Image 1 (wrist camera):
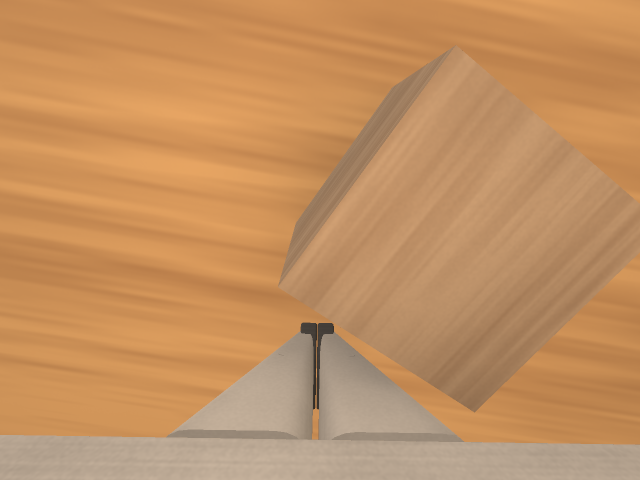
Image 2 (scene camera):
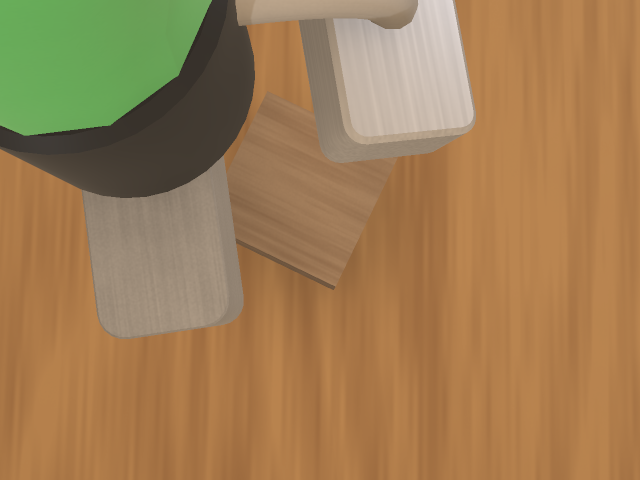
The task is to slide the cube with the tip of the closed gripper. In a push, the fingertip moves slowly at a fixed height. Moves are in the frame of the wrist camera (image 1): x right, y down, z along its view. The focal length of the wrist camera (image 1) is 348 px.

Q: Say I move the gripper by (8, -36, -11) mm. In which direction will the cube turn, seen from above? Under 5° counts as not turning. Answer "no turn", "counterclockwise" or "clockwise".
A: clockwise

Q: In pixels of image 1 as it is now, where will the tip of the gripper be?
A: (345, 227)

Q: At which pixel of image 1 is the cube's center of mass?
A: (426, 224)

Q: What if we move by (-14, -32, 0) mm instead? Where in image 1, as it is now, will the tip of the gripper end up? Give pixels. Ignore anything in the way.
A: (273, 239)
